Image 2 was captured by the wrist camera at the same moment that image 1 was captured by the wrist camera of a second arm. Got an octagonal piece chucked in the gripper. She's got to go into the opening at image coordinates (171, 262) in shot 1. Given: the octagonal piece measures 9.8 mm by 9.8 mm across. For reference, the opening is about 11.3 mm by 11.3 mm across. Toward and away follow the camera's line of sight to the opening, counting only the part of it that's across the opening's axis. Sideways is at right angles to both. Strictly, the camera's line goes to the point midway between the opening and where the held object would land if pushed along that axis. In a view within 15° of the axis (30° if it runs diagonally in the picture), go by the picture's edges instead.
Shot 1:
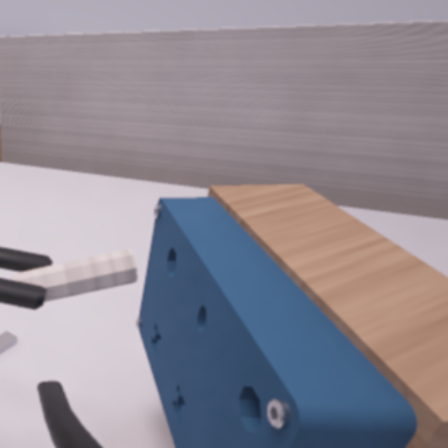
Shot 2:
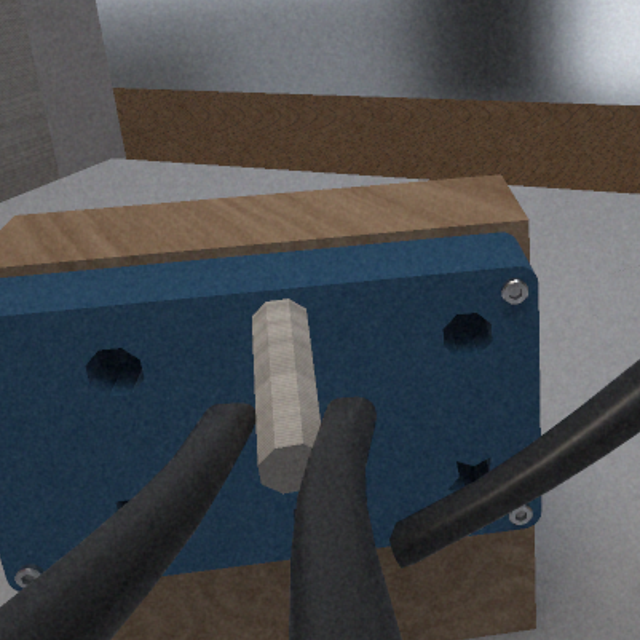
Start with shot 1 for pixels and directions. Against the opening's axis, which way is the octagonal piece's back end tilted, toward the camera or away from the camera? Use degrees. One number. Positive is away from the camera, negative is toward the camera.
1
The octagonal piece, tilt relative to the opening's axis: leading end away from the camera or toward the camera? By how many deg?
toward, 1°
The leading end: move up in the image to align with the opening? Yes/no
yes
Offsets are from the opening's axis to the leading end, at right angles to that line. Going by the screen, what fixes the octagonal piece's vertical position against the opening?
Bring it higher
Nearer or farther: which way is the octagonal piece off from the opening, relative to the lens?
Nearer
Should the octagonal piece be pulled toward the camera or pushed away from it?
pushed
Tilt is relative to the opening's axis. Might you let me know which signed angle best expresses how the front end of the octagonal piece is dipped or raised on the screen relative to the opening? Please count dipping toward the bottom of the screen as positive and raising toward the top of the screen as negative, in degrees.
-13°
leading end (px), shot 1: (132, 265)
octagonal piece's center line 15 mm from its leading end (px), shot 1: (82, 276)
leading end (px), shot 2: (280, 321)
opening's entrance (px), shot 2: (115, 372)
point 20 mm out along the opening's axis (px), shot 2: (89, 425)
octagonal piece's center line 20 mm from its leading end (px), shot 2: (286, 396)
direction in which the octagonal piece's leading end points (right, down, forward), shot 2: [-0.23, -0.53, 0.82]
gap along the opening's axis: 24 mm
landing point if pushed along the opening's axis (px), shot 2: (287, 270)
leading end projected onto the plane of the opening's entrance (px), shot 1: (216, 265)
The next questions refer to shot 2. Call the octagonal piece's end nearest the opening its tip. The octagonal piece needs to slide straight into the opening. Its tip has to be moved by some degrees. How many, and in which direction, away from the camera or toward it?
9 degrees, away from the camera.
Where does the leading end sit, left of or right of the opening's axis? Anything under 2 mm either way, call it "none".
right
